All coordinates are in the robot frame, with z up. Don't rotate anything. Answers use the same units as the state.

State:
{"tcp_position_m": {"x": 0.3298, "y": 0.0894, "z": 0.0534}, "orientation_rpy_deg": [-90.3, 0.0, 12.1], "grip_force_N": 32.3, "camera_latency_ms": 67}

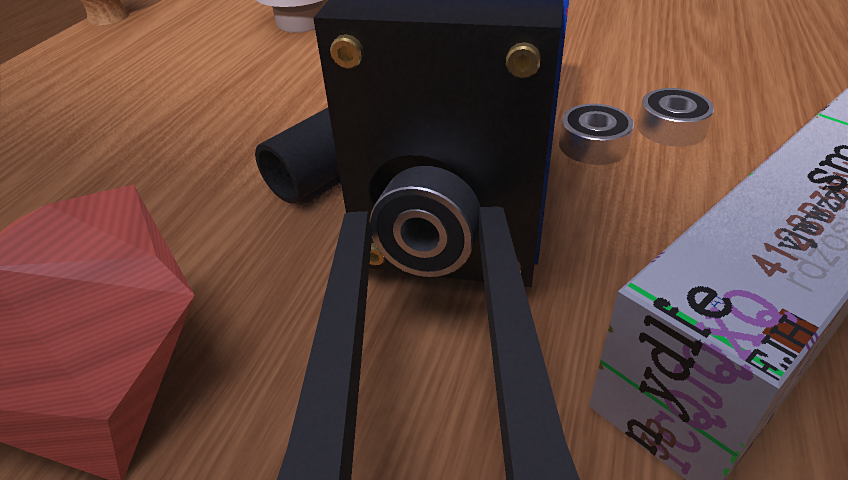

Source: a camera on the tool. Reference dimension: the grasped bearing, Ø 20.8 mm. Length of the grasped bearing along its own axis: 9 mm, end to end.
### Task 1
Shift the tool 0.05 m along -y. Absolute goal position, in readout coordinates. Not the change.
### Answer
{"x": 0.3298, "y": 0.0394, "z": 0.0534}
